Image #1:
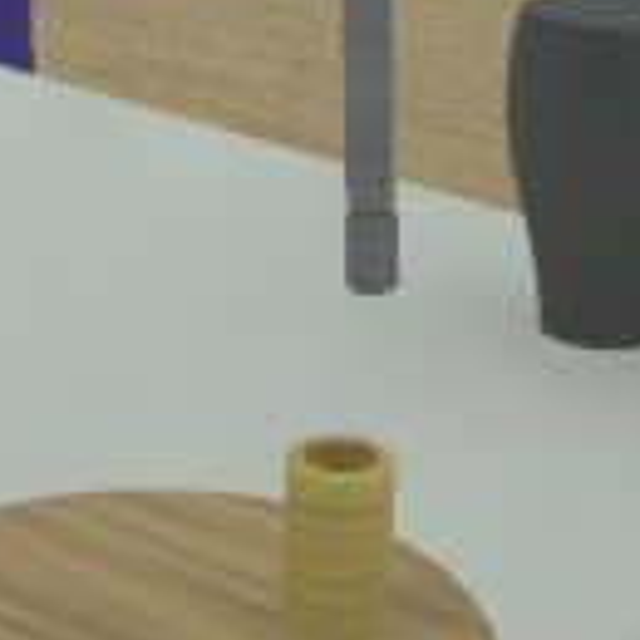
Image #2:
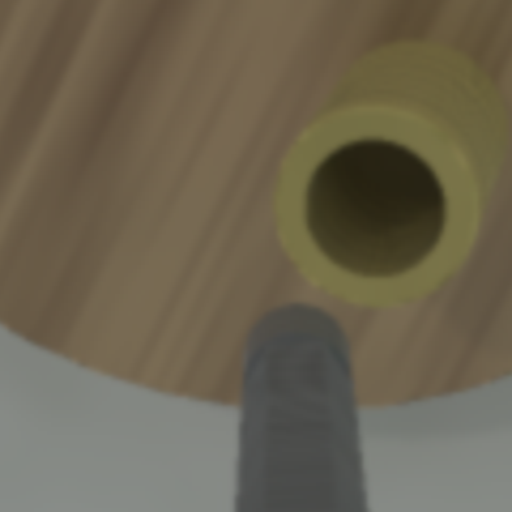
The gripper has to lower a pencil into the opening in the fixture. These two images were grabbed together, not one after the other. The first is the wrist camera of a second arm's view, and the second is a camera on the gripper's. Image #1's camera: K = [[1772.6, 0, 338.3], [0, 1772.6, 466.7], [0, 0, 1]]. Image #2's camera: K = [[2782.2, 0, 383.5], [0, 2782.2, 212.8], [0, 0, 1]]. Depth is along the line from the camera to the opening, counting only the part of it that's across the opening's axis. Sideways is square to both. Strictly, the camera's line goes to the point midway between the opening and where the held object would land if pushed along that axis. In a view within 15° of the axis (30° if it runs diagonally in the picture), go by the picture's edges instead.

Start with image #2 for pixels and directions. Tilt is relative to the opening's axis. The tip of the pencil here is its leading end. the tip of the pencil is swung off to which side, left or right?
left

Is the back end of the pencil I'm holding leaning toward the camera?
Yes.

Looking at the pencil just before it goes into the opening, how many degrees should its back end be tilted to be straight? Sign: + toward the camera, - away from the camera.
-9°

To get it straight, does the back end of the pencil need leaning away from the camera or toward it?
Away from the camera

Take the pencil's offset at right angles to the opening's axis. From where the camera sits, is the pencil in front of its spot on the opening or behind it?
behind
